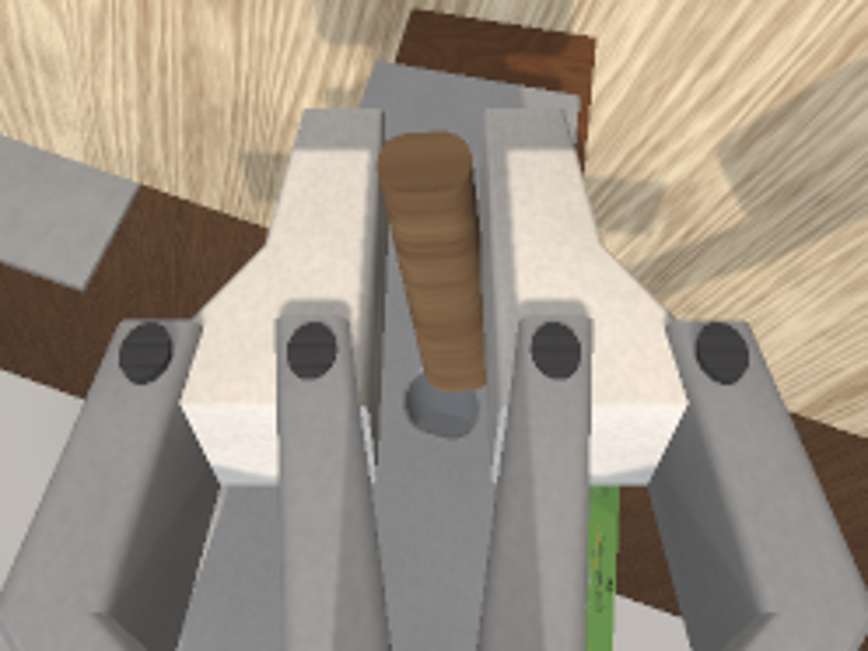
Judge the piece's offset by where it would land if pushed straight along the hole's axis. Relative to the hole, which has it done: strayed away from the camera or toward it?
away
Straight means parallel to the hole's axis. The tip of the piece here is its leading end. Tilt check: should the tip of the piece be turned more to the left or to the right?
left
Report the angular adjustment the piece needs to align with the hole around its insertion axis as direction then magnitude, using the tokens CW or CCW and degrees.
CW 14
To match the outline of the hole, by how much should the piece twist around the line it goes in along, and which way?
Clockwise, 14°.
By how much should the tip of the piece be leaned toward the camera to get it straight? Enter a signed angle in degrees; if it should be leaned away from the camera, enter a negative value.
-3°
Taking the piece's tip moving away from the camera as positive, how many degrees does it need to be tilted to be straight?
3°
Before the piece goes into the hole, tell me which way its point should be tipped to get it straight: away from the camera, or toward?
Away
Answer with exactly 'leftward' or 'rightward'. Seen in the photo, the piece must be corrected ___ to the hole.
leftward
